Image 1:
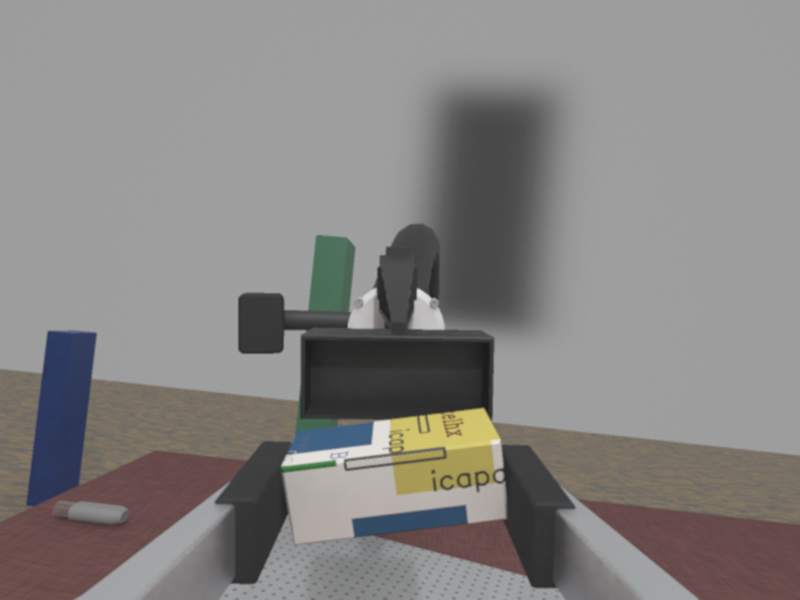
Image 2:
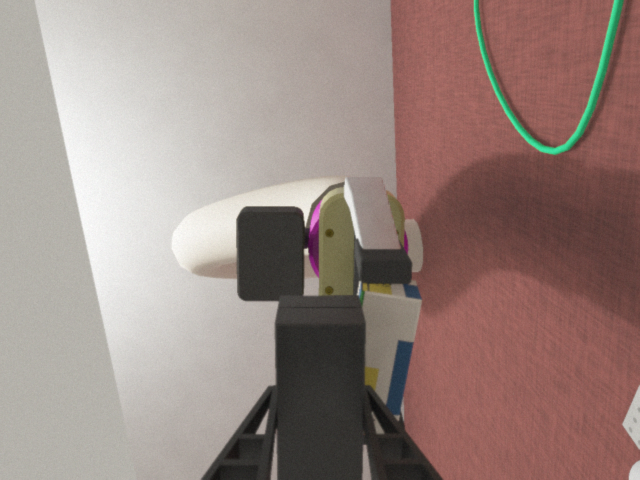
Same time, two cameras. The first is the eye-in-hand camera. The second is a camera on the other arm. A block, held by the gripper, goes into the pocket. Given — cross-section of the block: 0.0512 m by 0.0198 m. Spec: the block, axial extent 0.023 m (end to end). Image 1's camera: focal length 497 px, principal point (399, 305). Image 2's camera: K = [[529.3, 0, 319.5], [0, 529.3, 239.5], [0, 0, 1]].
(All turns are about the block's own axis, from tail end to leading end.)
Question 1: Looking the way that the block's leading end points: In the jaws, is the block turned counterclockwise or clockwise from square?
Counterclockwise
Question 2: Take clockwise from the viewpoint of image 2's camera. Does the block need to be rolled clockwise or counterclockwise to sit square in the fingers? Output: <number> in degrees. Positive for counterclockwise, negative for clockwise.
7.9
